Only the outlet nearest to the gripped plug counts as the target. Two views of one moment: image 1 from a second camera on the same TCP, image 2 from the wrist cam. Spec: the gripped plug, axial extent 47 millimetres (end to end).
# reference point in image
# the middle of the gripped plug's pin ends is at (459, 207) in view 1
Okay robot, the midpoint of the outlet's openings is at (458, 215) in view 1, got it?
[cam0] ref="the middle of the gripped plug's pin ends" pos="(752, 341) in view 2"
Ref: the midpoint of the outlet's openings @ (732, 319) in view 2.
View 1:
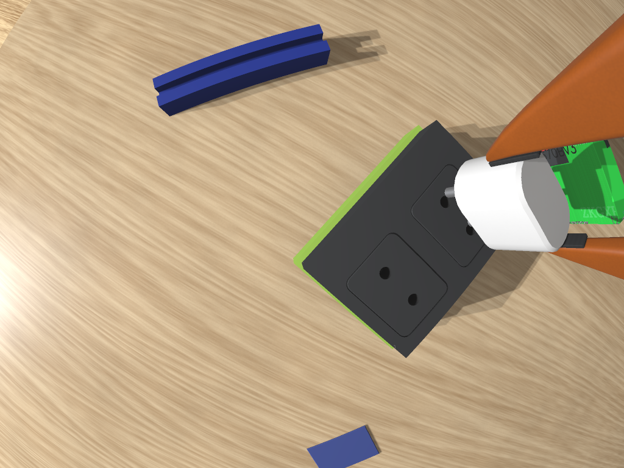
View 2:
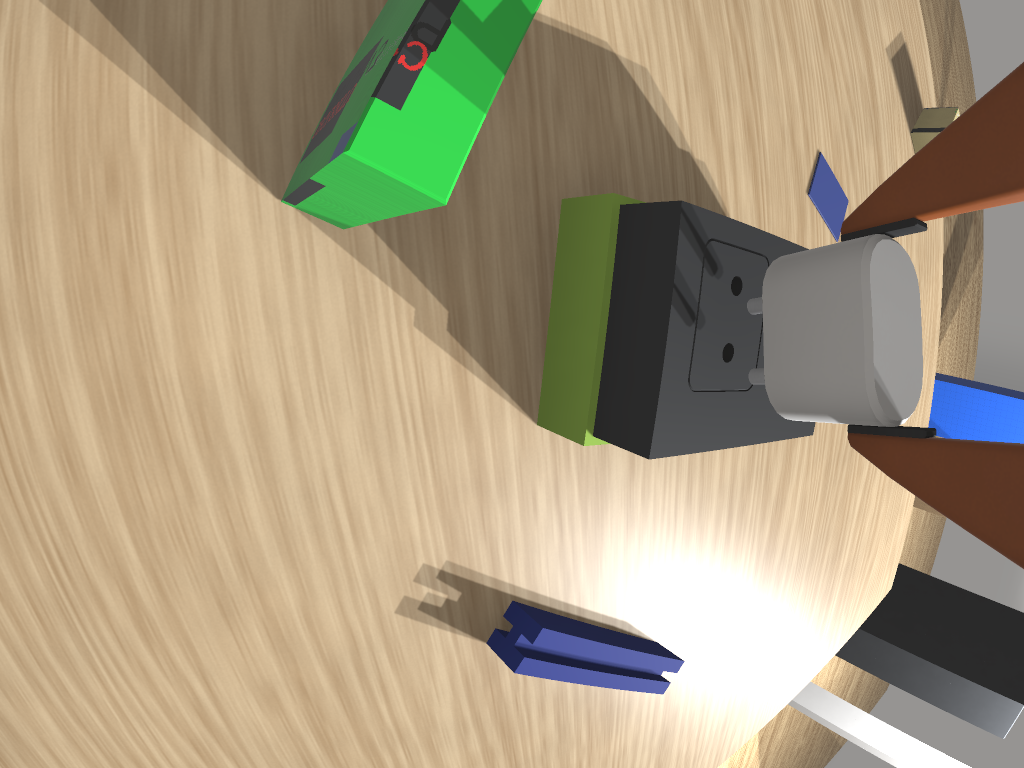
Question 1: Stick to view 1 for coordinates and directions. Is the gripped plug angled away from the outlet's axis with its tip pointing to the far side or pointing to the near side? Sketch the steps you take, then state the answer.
Tip at (459, 207)
30 mm back along its center line: (512, 203)
If it were straight, that would be at (496, 204)
The difference has a component of 17.3 px to the far side
At about 2.03 px/mm, that's 17.3 / 2.03 = 8.5 mm
Its tail end leans asin(8.5 / 30) = 16° that way, so its tip points to the near side
Answer: Near side
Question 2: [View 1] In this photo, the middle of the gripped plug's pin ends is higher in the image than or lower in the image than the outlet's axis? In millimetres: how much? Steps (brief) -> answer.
Tip at (459, 207), outlet at (458, 215)
Gap along the axis ≈ 7.6 mm
Pushed straight in, it lands at (451, 208)
Its miss has a component of 8.0 px toward the top of the picture
Scale that way ≈ 2.13 px/mm
Offset = 8.0 / 2.13 = 3.8 mm
Answer: Higher, 3.8 mm
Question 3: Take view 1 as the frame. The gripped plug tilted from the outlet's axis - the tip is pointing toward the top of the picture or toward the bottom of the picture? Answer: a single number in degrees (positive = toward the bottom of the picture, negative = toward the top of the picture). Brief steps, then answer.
Tip at (459, 207)
30 mm back along its center line: (512, 203)
If it were straight, that would be at (496, 204)
The difference has a component of 0.6 px toward the top of the picture
At about 2.68 px/mm, that's 0.6 / 2.68 = 0.2 mm
Its tail end leans asin(0.2 / 30) = 0° that way
Answer: 0
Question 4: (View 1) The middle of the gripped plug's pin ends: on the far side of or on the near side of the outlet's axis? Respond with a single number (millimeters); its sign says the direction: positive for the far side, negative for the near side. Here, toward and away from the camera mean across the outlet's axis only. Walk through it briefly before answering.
View 1: tip at (459, 207), outlet at (458, 215)
View 2: tip at (752, 341), outlet at (732, 319)
Let g be the gap along the axis, d the offset away from view 1's camera, and s the offset downward in view 1
s ≈ -3.8 mm
In view 1 it looks 0.5 mm out along the axis: 0.48 g + 0.88 d + 0.02 s = 0.5
In view 2 it looks 6.2 mm out along the axis: 0.82 g - 0.42 d + 0.4 s = 6.2
Solving: g = 7.6 mm, d = -3.5 mm
Answer: -3.5
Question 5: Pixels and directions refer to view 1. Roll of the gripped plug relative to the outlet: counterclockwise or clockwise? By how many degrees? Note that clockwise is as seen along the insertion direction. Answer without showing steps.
Counterclockwise, 1°
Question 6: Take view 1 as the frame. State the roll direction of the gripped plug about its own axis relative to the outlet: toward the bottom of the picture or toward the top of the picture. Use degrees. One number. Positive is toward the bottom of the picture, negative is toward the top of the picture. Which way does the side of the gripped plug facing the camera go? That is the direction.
1
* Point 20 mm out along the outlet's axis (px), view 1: (480, 215)
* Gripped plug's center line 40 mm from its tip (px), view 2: (873, 331)
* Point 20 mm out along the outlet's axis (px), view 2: (793, 328)
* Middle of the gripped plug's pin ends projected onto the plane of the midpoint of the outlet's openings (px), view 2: (730, 337)
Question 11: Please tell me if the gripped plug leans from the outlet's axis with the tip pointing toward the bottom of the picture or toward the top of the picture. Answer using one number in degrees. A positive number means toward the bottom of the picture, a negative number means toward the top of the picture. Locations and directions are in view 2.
11
